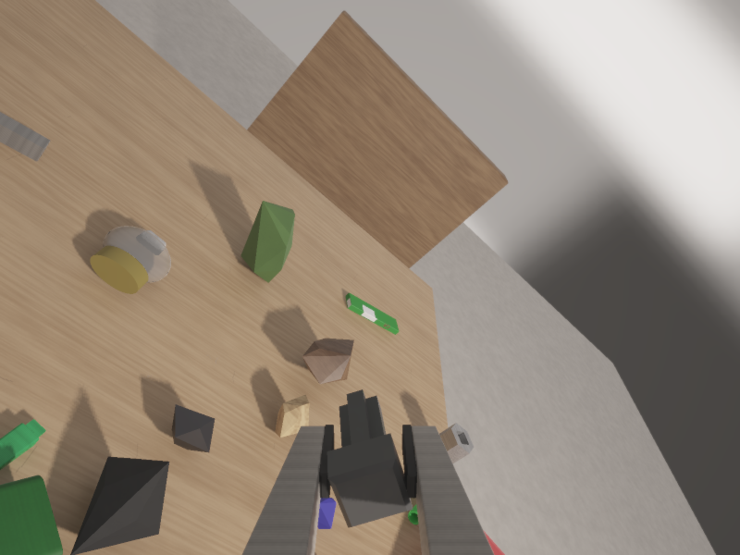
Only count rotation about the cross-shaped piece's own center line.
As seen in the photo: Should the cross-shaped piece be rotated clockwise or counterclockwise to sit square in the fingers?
Clockwise

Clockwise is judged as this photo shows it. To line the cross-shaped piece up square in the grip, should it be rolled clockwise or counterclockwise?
Clockwise

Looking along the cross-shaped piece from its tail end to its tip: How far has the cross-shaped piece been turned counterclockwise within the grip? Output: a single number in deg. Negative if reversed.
16

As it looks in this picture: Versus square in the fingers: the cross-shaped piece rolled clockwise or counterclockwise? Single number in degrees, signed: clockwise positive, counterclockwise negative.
-16
